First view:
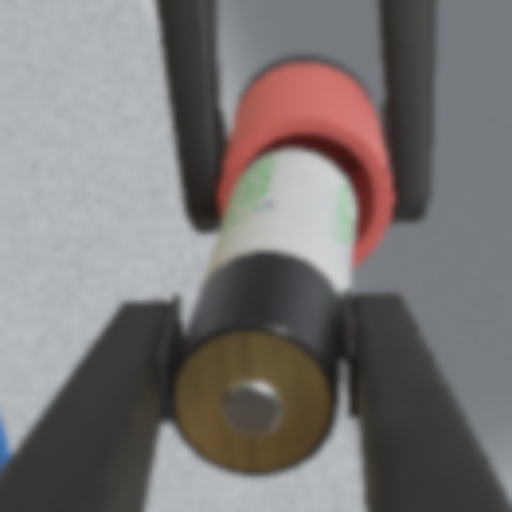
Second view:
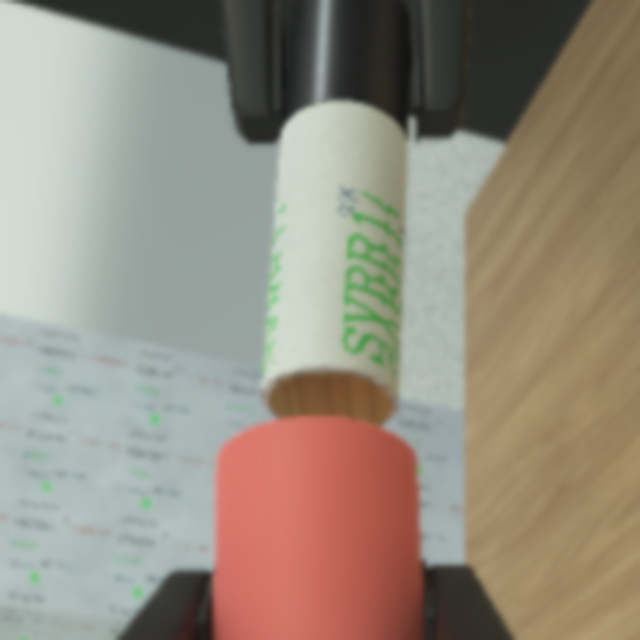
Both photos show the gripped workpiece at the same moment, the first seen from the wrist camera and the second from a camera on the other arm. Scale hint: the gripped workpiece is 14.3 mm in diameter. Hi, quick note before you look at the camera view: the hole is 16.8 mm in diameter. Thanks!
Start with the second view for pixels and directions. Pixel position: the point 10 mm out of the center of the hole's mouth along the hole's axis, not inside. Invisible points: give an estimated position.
[316, 375]

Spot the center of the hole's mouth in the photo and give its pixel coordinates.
[317, 461]

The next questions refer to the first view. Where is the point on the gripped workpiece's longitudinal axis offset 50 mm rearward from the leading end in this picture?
[252, 404]

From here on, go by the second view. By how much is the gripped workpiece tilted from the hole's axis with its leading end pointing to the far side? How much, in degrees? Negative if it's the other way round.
-1

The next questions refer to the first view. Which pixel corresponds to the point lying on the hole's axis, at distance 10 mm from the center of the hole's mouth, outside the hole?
[306, 227]

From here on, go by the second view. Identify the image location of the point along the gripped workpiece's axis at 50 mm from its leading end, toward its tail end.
[351, 25]

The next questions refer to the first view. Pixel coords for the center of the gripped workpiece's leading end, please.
[293, 209]

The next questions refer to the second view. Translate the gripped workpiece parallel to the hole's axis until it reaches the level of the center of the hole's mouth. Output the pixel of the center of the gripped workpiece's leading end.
[330, 457]

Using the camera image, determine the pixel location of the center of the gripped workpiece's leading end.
[330, 405]

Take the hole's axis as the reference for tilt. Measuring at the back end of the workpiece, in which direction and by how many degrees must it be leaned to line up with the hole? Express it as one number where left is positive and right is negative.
+4°

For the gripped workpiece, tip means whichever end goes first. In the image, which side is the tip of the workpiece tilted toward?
Left

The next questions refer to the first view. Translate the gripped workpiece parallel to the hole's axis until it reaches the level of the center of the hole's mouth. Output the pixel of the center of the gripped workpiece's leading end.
[294, 194]

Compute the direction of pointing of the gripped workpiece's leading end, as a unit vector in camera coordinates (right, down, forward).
[0.01, -0.43, 0.90]

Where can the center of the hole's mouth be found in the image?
[306, 201]

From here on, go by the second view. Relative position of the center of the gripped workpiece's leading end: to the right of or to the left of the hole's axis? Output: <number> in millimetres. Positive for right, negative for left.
1

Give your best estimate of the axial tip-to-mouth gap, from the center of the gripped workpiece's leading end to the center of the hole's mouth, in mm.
6 mm

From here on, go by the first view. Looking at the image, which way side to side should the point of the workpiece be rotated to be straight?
Left
